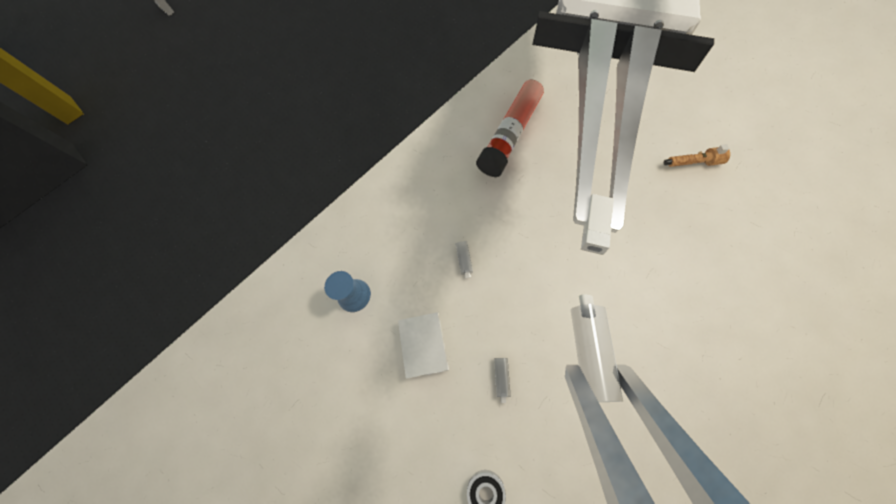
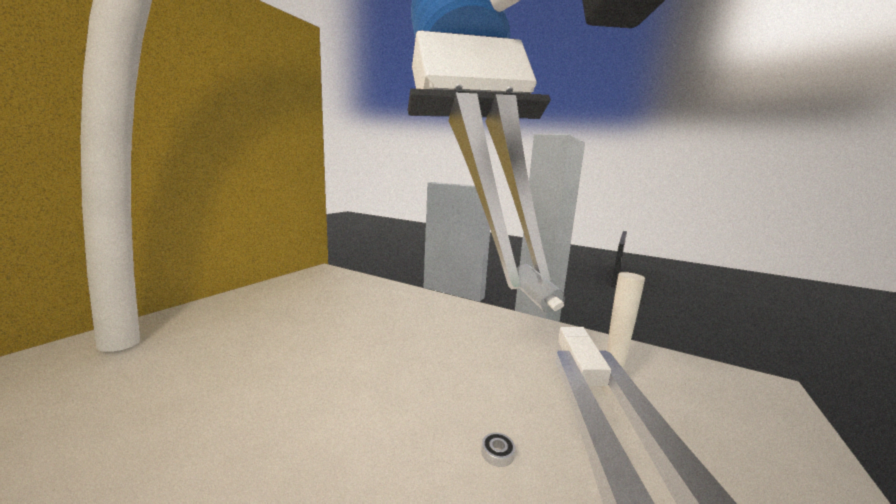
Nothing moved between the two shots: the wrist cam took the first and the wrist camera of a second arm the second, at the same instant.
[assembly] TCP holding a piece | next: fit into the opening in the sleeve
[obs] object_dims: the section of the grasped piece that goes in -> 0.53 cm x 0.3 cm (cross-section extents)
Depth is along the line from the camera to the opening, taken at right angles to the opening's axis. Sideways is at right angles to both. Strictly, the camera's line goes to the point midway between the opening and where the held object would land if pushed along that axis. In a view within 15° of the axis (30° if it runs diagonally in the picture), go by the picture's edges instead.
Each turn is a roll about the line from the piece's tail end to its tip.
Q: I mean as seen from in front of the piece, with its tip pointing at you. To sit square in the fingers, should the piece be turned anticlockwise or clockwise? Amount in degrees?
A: clockwise, 27 degrees

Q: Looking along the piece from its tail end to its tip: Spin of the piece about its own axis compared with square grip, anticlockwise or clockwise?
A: clockwise

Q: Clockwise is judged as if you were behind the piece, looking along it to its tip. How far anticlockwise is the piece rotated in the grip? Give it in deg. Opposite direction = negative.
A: -27

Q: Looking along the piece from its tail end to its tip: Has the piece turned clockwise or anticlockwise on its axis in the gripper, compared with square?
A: clockwise
